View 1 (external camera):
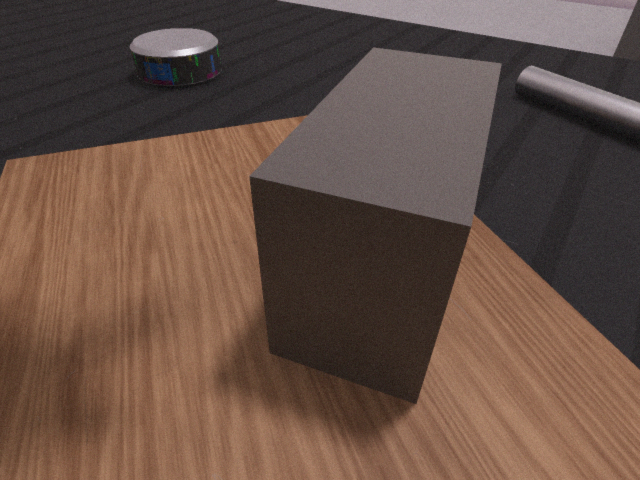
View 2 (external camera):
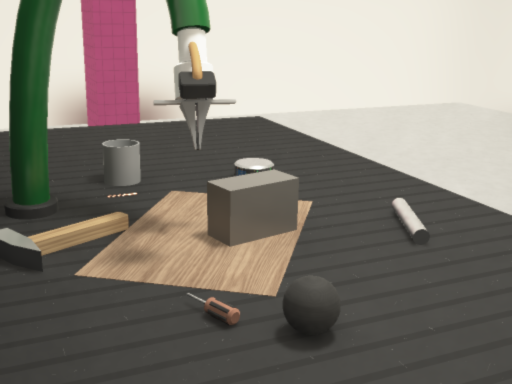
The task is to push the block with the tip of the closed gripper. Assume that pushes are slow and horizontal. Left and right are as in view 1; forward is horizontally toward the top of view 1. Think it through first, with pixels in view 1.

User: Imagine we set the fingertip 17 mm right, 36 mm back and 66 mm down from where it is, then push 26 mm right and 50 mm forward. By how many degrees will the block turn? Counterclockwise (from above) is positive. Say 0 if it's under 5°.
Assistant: Center of mass: (391, 200)
Path: (246, 318) to (342, 202)
Looking along the push, its line passes 3 mm left of the center of mass.
That leaves almost no lever to turn it.
Answer: 0
